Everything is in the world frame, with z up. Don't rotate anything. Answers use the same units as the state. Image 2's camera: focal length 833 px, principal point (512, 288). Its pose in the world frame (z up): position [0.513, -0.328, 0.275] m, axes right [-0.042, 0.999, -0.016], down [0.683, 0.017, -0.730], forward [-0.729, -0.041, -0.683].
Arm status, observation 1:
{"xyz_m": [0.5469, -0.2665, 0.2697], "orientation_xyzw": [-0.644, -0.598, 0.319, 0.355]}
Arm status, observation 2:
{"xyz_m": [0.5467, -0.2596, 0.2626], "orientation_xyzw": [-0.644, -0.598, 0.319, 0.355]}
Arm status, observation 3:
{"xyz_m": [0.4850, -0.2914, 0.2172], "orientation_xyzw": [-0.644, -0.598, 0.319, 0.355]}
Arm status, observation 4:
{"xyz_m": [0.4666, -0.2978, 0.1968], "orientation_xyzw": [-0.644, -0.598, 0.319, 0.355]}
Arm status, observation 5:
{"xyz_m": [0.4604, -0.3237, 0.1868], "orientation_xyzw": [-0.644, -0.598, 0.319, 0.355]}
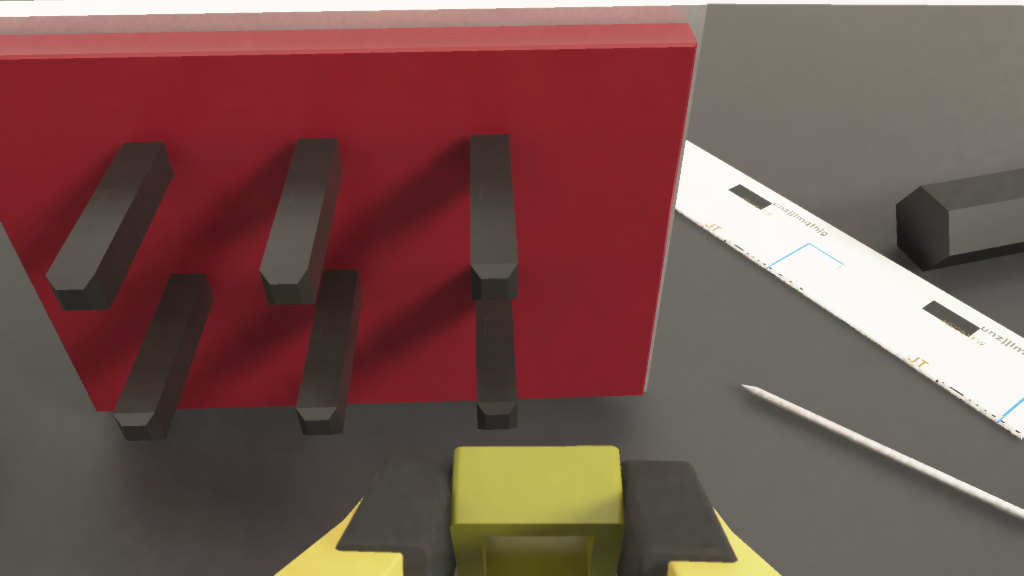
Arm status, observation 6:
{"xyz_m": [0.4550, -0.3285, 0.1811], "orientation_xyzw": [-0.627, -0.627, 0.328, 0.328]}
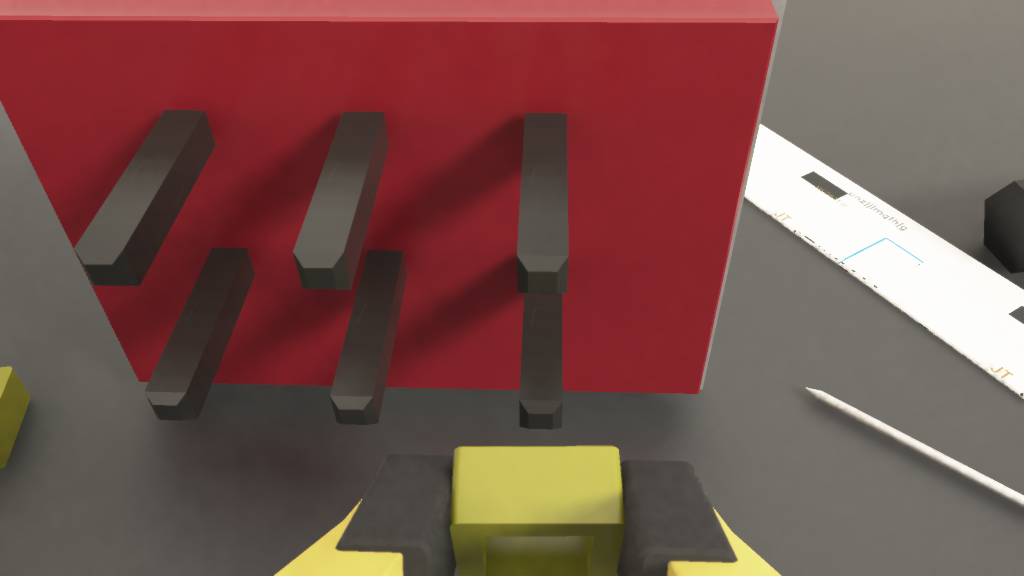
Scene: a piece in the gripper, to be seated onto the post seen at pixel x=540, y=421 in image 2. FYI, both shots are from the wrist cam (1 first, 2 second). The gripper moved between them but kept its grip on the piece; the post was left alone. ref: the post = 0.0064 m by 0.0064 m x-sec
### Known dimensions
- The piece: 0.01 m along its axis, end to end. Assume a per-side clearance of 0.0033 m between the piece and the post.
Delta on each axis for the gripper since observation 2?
[-0.0917, -0.0689, -0.0815]
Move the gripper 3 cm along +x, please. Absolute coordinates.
[0.4850, -0.3285, 0.1811]
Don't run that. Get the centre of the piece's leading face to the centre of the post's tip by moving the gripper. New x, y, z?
[0.4395, -0.3281, 0.1739]
